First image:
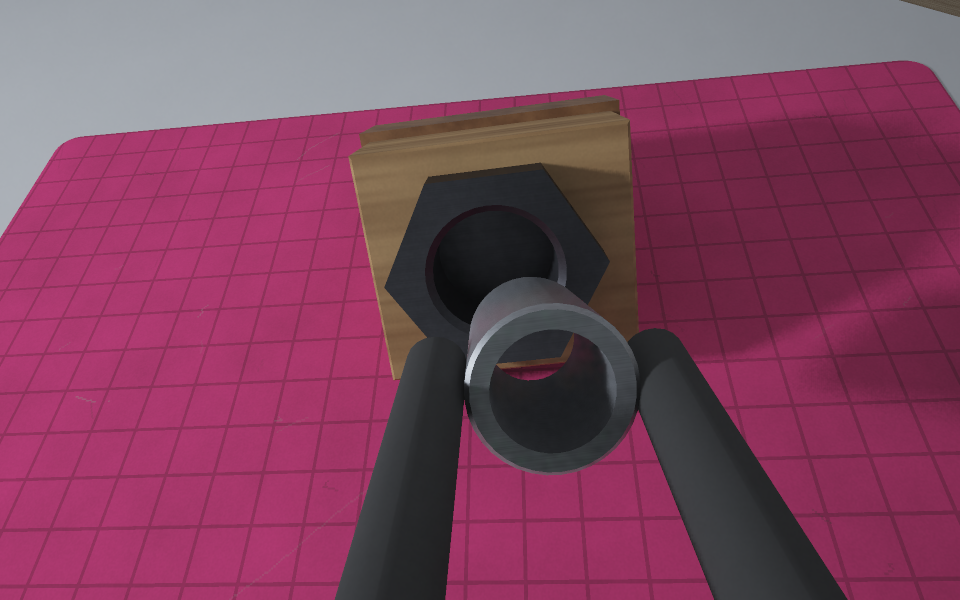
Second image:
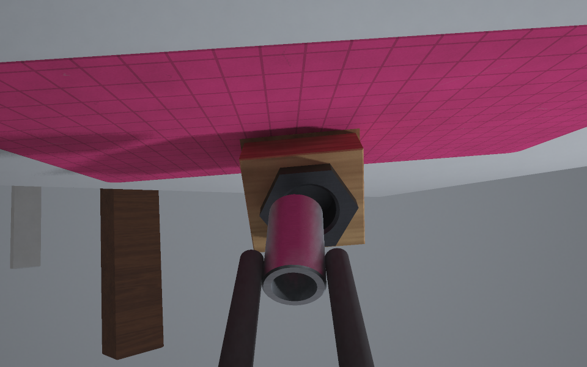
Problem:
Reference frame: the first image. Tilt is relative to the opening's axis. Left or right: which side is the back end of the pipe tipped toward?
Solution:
Right

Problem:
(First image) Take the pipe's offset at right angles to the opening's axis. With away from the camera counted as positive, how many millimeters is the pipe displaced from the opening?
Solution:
9.9 mm

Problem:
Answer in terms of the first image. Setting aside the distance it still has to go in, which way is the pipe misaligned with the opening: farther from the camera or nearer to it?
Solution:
Farther

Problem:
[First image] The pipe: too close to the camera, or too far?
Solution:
Too far

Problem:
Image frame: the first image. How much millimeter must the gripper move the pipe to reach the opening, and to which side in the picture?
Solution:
8.0 mm to the left

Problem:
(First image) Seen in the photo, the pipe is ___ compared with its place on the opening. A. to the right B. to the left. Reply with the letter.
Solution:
A

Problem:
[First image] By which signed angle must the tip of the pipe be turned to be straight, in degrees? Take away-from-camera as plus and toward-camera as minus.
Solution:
-14°

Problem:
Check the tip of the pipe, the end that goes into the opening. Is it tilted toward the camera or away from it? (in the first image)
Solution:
Away from it

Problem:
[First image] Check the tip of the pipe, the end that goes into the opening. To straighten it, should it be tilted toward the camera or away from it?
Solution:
Toward the camera
